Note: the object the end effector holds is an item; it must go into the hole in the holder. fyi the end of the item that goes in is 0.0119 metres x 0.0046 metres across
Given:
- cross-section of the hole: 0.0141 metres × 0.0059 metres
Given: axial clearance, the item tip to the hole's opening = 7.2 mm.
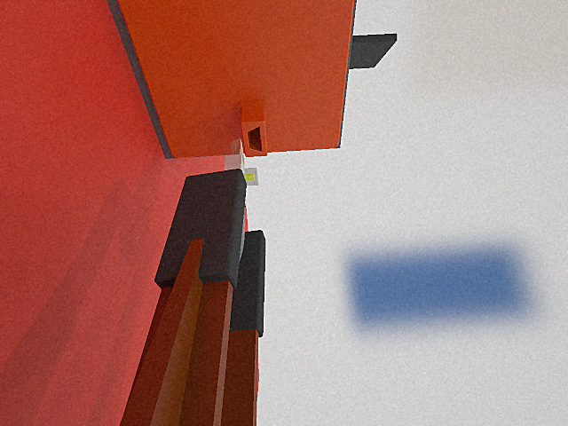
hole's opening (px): (254, 140)
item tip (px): (237, 148)
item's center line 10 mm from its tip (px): (237, 161)
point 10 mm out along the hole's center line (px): (254, 152)
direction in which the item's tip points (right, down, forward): [-0.07, -0.74, 0.67]
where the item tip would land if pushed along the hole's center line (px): (238, 139)
